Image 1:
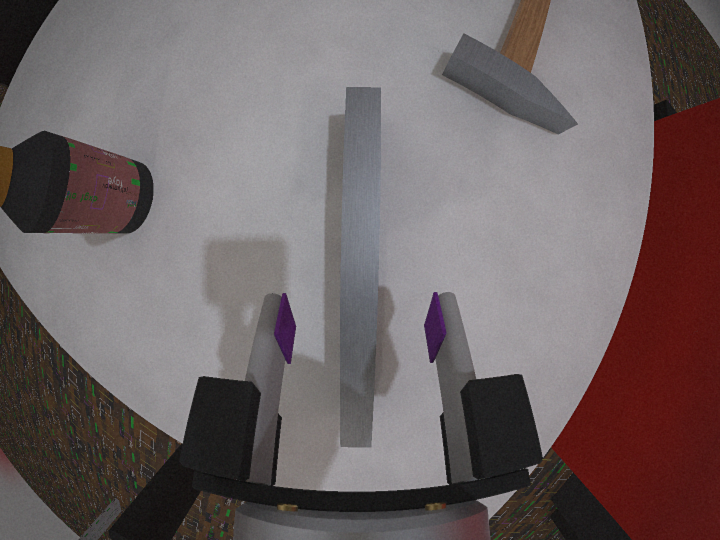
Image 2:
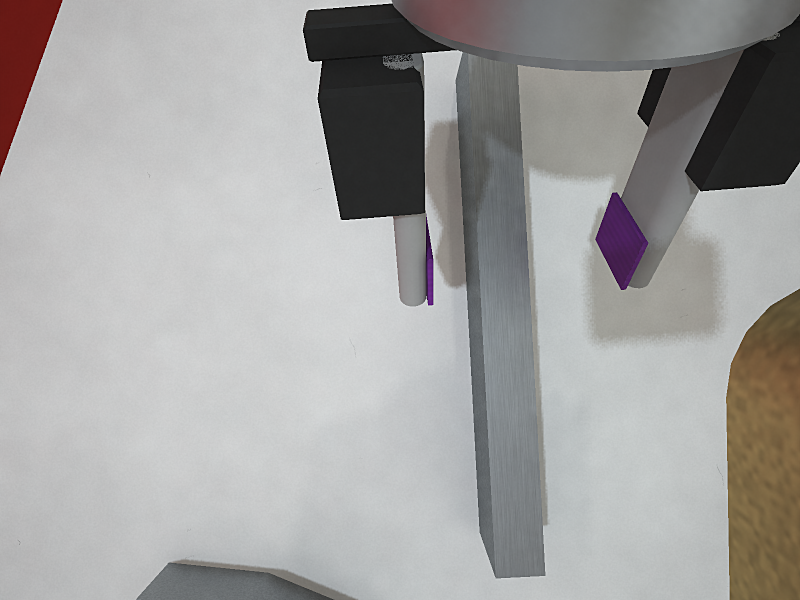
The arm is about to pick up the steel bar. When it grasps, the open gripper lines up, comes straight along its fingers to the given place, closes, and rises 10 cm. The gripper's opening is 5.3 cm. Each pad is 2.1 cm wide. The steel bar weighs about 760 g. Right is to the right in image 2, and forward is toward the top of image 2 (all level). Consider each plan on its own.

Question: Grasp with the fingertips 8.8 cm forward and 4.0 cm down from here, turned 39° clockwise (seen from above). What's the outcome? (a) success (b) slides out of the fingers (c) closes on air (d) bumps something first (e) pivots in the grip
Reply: b

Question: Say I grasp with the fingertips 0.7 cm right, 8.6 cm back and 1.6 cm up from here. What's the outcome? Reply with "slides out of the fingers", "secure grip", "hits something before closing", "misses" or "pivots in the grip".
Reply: misses

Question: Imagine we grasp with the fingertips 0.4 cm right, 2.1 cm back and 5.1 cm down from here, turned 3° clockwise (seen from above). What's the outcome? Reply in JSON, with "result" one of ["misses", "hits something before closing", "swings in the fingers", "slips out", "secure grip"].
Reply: {"result": "hits something before closing"}

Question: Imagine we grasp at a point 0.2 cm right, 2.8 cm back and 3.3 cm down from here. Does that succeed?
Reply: Yes

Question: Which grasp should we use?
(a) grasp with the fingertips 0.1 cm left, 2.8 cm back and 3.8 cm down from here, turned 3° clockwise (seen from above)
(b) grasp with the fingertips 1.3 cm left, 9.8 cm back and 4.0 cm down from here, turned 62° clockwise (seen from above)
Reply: (a)

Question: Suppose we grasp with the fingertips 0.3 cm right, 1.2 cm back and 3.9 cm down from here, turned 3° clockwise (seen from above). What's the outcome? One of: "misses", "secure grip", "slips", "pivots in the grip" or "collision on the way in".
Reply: secure grip

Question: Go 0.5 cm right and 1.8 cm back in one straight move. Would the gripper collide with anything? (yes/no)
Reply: no

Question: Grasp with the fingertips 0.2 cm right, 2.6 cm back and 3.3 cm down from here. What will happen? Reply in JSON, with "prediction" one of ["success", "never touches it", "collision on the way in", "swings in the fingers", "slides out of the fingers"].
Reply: {"prediction": "success"}

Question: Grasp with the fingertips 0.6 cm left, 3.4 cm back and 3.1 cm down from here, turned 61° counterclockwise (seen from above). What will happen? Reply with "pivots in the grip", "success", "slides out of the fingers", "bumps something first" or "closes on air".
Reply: bumps something first

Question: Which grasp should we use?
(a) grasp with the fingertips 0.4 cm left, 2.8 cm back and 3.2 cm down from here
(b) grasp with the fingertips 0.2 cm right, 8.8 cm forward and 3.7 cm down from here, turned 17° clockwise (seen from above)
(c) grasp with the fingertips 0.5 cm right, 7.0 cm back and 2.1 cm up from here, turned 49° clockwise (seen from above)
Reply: (a)
